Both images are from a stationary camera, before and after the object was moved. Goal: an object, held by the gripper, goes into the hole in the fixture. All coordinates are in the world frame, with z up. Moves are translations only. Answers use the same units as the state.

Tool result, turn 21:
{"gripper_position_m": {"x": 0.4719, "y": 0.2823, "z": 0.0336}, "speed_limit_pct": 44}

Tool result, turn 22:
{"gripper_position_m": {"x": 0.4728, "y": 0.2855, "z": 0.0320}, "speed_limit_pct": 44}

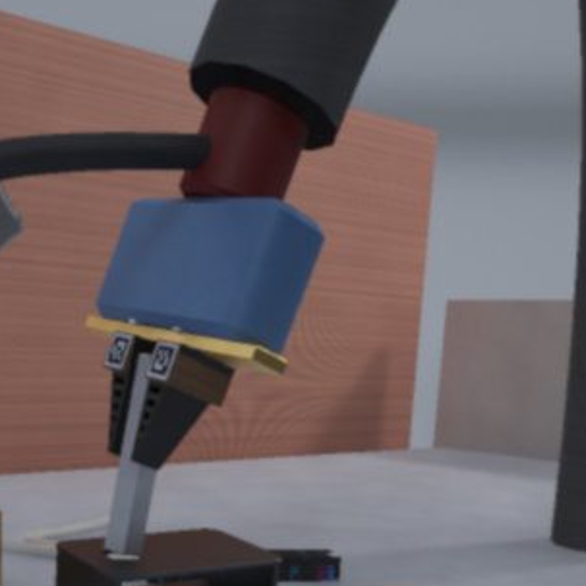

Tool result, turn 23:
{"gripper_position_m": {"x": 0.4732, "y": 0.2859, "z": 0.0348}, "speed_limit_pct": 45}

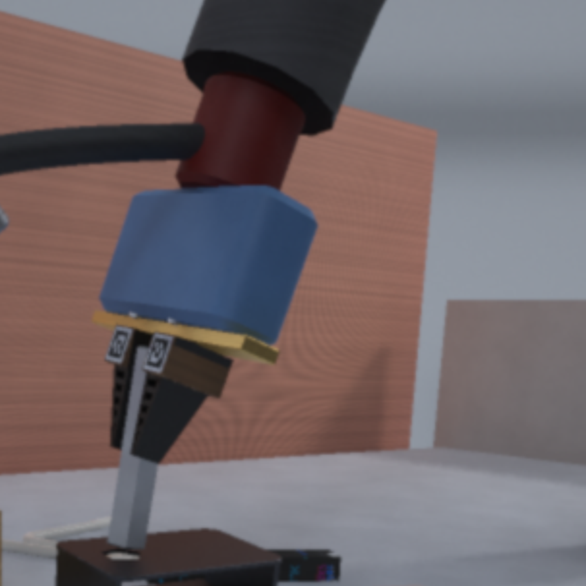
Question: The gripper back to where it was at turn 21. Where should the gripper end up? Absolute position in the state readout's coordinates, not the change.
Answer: {"x": 0.4719, "y": 0.2823, "z": 0.0336}
